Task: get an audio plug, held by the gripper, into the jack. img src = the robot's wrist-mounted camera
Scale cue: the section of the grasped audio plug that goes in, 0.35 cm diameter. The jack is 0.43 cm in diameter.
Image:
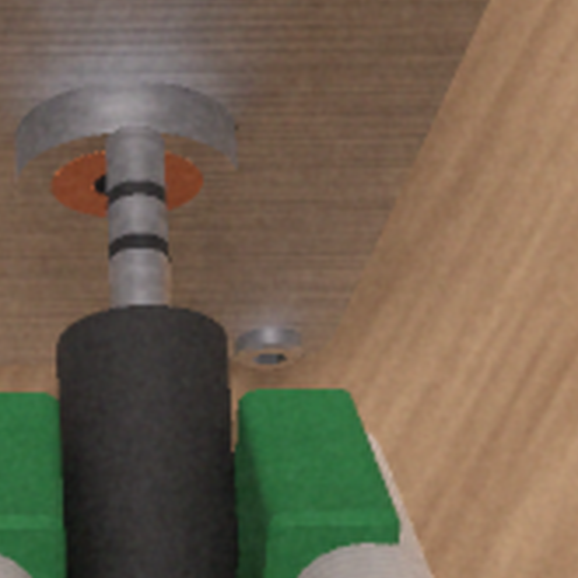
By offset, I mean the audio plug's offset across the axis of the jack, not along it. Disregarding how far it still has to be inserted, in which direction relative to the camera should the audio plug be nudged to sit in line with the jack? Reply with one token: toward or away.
away
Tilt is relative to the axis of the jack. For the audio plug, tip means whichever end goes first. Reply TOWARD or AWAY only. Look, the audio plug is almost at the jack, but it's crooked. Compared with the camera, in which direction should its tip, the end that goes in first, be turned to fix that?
TOWARD
